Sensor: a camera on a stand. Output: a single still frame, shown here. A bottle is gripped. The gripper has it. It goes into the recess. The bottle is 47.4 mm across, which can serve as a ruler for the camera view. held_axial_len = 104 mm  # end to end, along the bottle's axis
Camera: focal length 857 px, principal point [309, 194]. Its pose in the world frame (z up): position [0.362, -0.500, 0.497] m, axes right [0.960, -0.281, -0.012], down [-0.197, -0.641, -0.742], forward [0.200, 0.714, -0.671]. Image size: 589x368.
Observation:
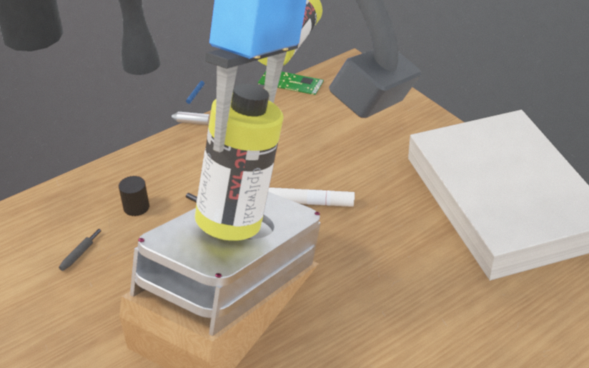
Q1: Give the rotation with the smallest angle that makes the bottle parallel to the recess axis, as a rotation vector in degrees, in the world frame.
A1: [-7, 1, 2]
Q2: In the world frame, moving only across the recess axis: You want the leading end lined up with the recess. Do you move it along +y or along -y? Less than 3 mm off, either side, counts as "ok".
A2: +y
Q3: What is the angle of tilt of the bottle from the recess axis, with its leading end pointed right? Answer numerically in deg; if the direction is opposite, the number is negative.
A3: -2
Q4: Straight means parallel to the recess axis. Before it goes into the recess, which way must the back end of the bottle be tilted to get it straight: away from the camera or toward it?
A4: The back end must be tilted 7° away from the camera.
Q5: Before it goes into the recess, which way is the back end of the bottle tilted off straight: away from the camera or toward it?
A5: The back end is tilted 7° toward the camera.
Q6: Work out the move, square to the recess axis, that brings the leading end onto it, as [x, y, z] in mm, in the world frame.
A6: [11.2, 10.2, -5.7]
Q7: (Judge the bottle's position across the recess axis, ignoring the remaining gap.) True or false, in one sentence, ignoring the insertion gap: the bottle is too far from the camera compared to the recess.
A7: False, it is not too far from the camera.
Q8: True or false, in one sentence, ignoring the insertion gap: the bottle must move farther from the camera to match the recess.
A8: True, it must move farther from the camera.
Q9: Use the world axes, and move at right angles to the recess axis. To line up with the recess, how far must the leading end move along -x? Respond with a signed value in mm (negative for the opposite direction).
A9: -11.2
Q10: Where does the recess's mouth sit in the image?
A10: [239, 222]
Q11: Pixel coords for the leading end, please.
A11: [227, 222]
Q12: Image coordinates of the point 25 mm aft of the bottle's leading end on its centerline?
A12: [233, 193]
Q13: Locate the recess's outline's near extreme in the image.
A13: [237, 238]
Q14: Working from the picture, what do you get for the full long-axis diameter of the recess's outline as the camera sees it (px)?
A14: 71
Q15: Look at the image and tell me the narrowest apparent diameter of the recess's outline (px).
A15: 32
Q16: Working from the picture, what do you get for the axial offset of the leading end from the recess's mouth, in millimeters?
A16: 5.4
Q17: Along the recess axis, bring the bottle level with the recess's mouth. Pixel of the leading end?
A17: [226, 229]
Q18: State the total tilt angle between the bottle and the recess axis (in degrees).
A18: 7
